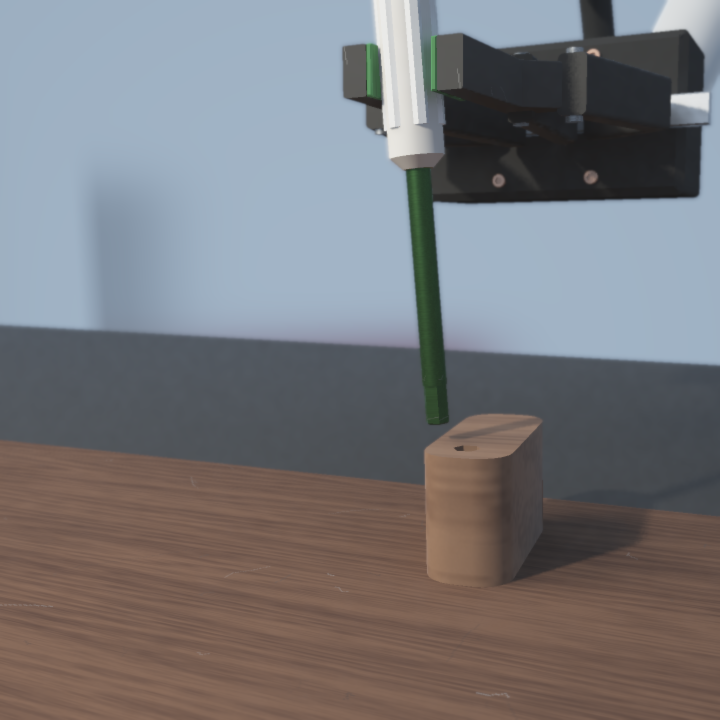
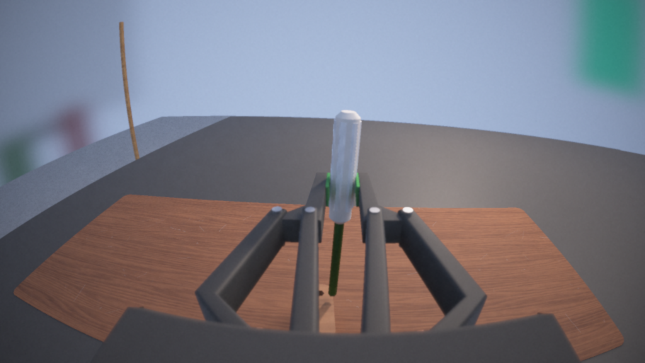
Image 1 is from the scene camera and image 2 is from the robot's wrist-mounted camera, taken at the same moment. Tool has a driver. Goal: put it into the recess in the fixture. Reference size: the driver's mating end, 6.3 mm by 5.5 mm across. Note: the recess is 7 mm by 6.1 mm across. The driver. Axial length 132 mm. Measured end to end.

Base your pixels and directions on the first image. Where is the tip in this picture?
[437, 423]
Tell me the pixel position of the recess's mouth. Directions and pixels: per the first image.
[466, 448]
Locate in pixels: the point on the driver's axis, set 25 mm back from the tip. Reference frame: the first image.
[430, 325]
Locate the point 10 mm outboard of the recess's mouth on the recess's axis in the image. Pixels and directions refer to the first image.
[466, 408]
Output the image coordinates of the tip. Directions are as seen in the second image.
[332, 294]
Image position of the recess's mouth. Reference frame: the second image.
[319, 293]
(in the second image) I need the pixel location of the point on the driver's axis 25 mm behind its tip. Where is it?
[334, 268]
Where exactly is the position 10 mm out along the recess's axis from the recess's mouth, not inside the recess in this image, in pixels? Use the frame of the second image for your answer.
[319, 283]
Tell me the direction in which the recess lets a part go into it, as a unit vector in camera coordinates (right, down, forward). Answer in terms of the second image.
[0.01, 0.92, 0.38]
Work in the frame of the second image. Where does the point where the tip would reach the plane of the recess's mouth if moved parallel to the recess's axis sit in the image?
[332, 298]
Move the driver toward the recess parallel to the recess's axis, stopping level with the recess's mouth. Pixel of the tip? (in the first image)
[438, 441]
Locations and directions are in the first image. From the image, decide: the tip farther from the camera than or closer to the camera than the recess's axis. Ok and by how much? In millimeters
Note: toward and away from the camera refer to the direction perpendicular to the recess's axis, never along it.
8.5 mm farther
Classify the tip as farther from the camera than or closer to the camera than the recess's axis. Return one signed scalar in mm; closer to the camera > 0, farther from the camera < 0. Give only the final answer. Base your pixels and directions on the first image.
-8.5
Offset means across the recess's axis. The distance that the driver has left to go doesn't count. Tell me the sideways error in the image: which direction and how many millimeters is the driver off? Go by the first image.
Left, 7.2 mm
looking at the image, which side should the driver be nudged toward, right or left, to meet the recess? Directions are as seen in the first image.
right
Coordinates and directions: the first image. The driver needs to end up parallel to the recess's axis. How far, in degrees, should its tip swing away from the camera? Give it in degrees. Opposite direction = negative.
0
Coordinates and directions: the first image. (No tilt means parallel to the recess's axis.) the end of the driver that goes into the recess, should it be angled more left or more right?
left
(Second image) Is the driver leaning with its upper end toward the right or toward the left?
Its upper end is leaning toward the right.
